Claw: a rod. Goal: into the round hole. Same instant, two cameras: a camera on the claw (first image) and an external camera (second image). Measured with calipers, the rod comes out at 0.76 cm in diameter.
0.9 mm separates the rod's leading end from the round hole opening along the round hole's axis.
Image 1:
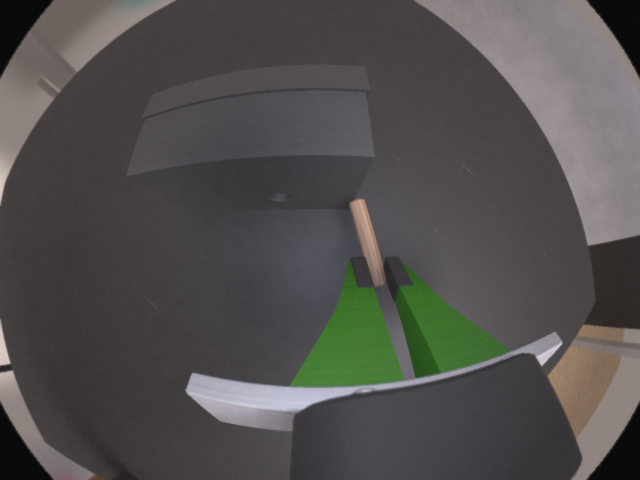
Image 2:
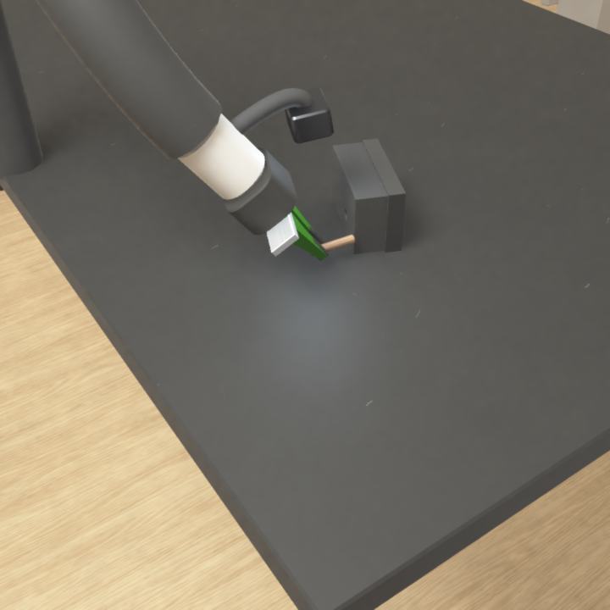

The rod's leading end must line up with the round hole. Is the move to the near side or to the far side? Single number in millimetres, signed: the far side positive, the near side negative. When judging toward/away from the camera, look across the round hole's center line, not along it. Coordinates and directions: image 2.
27.6
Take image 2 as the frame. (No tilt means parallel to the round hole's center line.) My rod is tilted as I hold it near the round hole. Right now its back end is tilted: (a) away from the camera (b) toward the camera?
b
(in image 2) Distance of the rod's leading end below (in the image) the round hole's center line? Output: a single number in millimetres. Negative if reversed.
21.6
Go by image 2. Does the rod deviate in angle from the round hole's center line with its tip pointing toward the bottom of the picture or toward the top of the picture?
Up
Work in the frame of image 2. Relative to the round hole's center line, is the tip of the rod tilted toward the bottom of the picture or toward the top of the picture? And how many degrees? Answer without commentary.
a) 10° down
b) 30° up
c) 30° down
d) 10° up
d
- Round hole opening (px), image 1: (279, 197)
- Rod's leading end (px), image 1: (356, 200)
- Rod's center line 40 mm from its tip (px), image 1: (379, 285)
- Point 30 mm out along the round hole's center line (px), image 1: (277, 263)
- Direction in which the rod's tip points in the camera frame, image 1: [-0.25, -0.96, 0.11]
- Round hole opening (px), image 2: (345, 214)
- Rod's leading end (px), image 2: (353, 238)
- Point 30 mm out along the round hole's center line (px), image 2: (312, 218)
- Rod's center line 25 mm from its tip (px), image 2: (327, 247)
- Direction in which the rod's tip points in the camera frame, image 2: [0.91, -0.31, 0.28]
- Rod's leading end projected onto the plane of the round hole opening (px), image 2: (354, 238)
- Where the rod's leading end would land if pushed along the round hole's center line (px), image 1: (356, 198)
